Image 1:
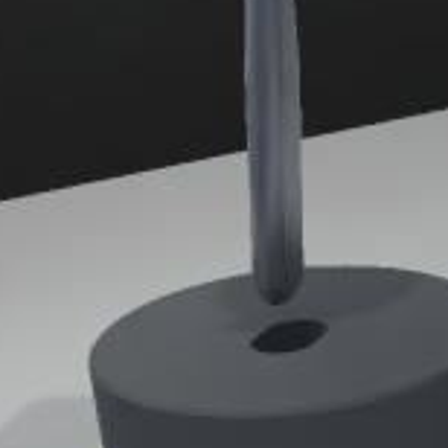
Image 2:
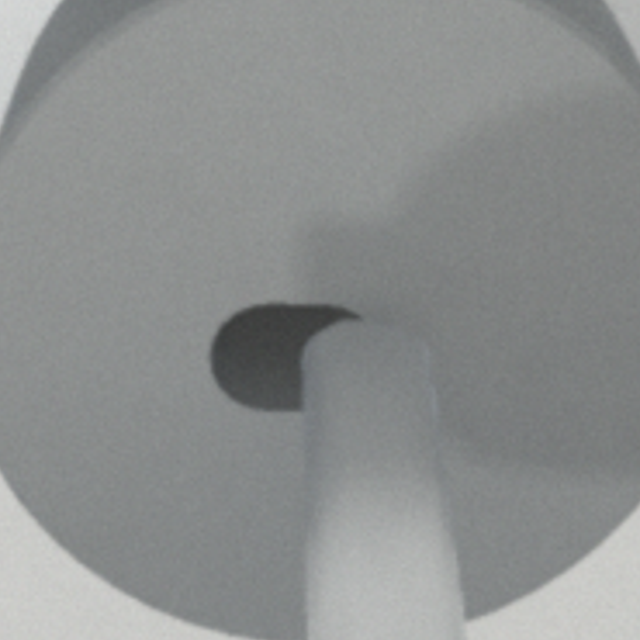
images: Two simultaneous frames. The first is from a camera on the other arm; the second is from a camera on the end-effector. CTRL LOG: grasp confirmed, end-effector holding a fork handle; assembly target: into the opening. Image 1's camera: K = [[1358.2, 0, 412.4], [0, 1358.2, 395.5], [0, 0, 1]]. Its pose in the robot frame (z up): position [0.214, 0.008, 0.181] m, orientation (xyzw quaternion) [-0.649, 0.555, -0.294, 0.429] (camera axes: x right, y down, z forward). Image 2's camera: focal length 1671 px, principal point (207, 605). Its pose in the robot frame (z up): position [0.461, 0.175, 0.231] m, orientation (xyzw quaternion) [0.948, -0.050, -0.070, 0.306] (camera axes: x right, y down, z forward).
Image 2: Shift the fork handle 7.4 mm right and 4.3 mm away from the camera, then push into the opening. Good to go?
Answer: No. That move goes the wrong way. Tilt the fork handle's rear end 5 degrees toward the camera, pivoting on its leading end. Shift the fork handle 7.4 mm left and 4.3 mm away from the camera. Then slide it straight in.
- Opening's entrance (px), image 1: (289, 336)
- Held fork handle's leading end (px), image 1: (279, 298)
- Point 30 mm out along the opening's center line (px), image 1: (272, 186)
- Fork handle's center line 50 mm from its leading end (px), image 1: (271, 45)
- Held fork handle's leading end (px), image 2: (364, 339)
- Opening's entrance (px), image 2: (294, 358)
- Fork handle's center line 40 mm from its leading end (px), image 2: (383, 596)
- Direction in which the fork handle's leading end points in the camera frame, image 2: [0.03, -0.66, 0.75]
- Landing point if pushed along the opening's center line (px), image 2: (362, 316)
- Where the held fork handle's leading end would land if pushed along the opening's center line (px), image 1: (281, 322)
